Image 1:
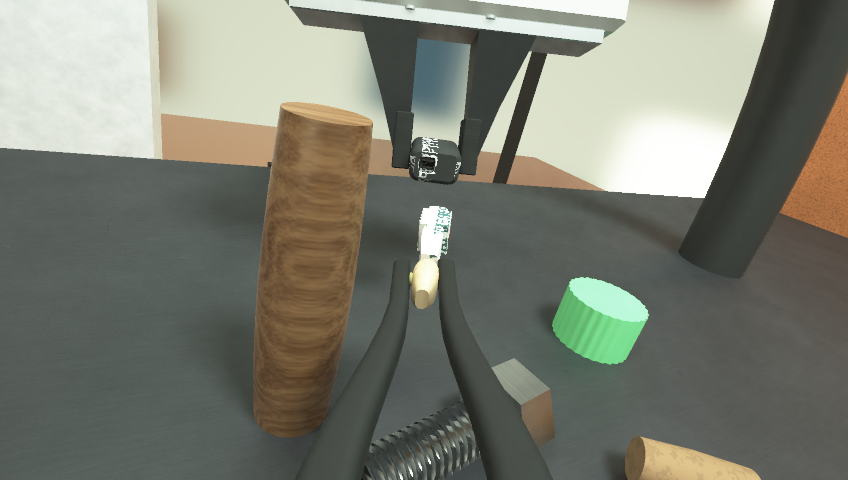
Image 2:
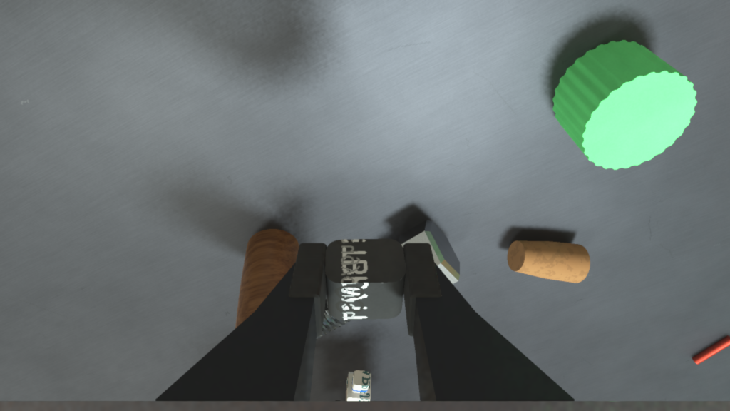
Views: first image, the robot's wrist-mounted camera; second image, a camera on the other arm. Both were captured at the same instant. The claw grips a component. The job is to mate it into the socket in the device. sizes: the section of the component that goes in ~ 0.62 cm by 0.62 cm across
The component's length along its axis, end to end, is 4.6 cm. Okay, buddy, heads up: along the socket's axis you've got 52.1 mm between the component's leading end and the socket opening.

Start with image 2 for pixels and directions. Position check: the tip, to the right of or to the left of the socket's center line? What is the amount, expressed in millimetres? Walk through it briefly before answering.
Tip at [361, 378], socket at [352, 301]
Gap along the axis ≈ 52.1 mm
Pushed straight in, it lands at [362, 297]
Its miss has a component of 9.7 px right
Scale that way ≈ 3.18 px/mm
Offset = 9.7 / 3.18 = 3.1 mm
Answer: Right, 3.1 mm

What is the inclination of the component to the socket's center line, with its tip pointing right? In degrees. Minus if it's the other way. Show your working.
Tip at [361, 378]
20 mm back along its center line: [356, 397]
If it were straight, that would be at [361, 401]
The difference has a component of 5.3 px left
At about 2.38 px/mm, that's 5.3 / 2.38 = 2.2 mm
Its back end leans asin(2.2 / 20) = 6° that way, so its tip points right
Answer: 6

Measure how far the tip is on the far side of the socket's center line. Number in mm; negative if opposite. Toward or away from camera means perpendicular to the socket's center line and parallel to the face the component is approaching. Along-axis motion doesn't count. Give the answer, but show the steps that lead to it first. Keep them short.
Image 2: tip at [361, 378], socket at [352, 301]
Image 1: tip at [437, 214], socket at [426, 165]
Let g be the gap along the axis, d the offset away from image 2's camera, and s the offset to the right in image 2
s ≈ 3.0 mm
In image 2 it looks 29.2 mm out along the axis: 0.58 g - 0.81 d + 0.01 s = 29.2
In image 1 it looks 16.4 mm out along the axis: 0.28 g + 0.95 d + 0.17 s = 16.4
Solving: g = 52.2 mm, d = 1.3 mm
Answer: 1.3

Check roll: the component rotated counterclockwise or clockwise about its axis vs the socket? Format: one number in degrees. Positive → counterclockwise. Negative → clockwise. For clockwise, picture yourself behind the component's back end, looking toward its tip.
3

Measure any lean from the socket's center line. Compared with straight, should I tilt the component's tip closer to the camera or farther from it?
Farther from the camera.
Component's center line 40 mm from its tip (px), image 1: [424, 285]
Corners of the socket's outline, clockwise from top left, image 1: [420, 156], [435, 158], [433, 173], [418, 171]
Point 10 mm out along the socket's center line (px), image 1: [427, 171]
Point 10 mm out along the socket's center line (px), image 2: [352, 320]
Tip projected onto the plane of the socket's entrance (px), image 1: [433, 169]

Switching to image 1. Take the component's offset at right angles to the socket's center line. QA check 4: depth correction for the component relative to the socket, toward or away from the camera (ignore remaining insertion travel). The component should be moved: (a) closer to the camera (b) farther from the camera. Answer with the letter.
a
